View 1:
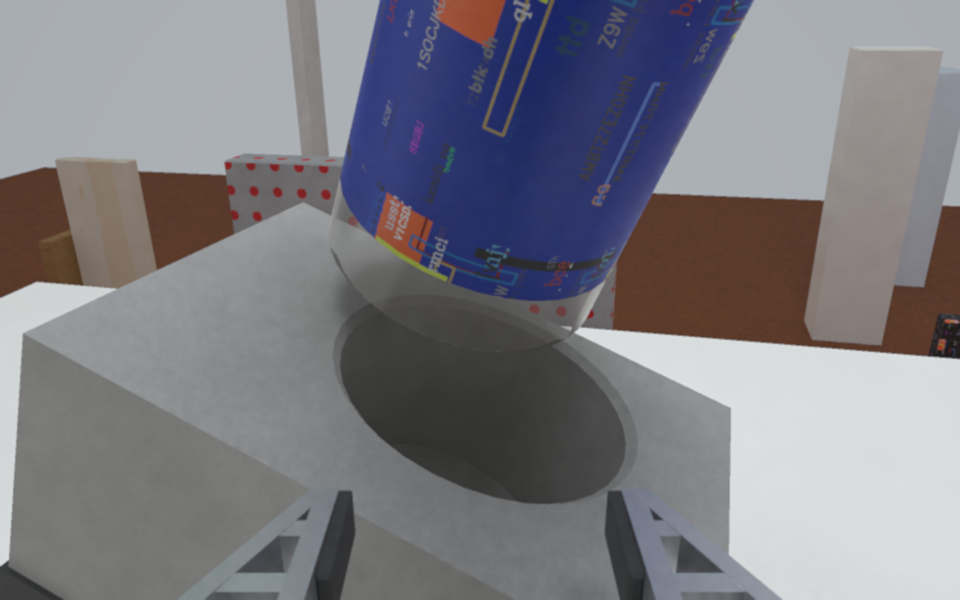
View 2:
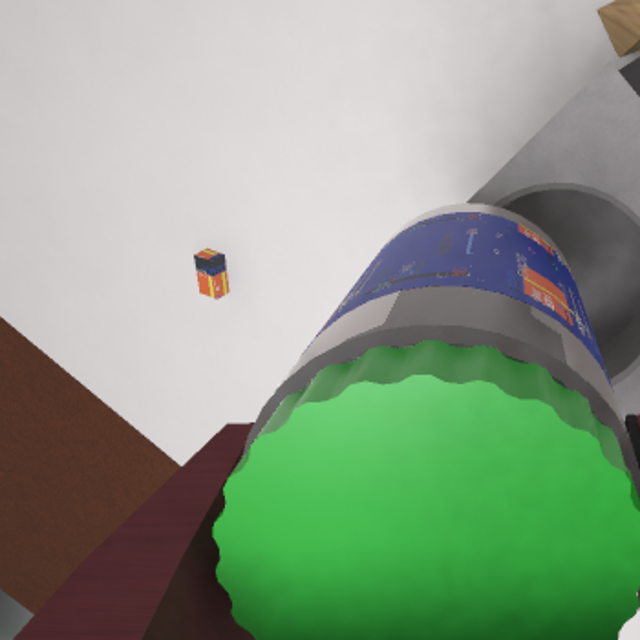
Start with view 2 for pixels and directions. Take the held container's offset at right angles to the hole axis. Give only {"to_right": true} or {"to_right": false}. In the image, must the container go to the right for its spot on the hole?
{"to_right": true}
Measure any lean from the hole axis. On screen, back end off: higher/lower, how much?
Lower, 5°
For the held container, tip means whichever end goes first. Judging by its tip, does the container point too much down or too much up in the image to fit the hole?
up
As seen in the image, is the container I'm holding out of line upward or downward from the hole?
downward
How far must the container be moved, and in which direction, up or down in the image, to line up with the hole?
0.9 mm up
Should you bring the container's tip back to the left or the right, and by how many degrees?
The right, 7°
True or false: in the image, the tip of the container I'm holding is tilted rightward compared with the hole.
False
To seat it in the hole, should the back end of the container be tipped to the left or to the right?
left
